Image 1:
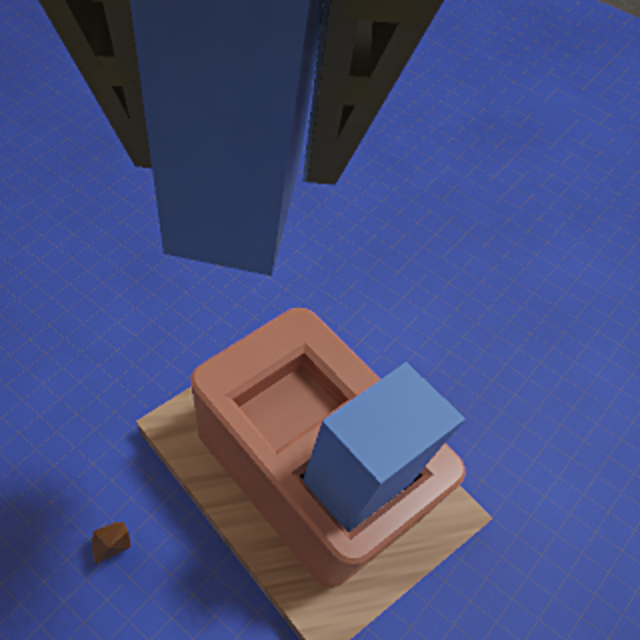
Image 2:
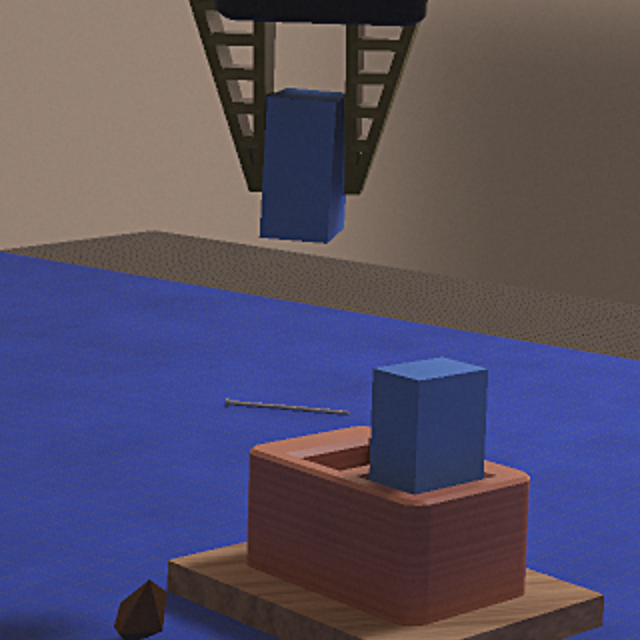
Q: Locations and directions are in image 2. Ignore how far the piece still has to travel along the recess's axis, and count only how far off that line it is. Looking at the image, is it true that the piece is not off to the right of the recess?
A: Yes
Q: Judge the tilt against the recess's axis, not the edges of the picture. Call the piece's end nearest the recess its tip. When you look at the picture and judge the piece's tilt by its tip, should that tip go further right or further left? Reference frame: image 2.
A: The tip should go further right.
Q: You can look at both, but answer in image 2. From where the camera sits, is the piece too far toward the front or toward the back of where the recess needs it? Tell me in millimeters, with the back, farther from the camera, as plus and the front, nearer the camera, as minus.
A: -2 mm
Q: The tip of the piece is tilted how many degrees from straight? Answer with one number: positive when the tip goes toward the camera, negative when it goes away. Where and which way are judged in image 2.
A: -2°
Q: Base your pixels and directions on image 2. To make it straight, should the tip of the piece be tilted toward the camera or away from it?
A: The tip should be tilted 2° toward the camera.
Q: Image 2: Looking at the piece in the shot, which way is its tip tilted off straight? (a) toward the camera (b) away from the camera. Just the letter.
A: b
